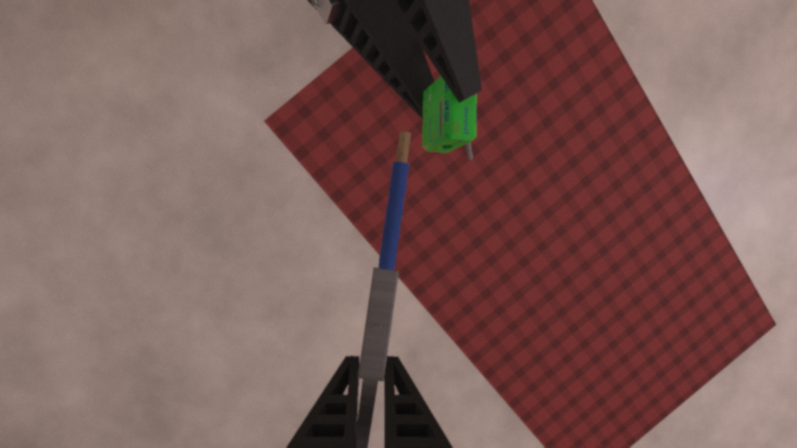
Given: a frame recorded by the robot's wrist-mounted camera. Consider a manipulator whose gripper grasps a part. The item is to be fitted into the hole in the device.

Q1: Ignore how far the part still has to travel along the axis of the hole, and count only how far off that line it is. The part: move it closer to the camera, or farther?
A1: Farther
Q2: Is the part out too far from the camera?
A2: No
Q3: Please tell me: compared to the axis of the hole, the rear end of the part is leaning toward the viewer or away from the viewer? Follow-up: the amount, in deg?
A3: toward, 3 deg
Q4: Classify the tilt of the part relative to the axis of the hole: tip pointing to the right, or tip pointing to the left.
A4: right
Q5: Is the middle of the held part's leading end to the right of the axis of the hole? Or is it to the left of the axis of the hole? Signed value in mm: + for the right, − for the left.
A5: -14.4
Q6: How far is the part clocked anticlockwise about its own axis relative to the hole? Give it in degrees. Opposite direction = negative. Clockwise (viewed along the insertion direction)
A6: 15
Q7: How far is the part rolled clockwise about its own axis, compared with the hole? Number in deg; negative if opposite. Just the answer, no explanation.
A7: -15
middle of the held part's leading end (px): (405, 134)
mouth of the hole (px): (446, 147)
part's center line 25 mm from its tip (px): (394, 209)
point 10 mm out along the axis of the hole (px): (446, 173)
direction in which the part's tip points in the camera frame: [0.14, -0.99, 0.08]
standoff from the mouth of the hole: 0.4 mm
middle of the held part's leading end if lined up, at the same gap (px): (446, 148)
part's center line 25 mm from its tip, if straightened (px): (403, 210)
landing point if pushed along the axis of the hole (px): (405, 133)
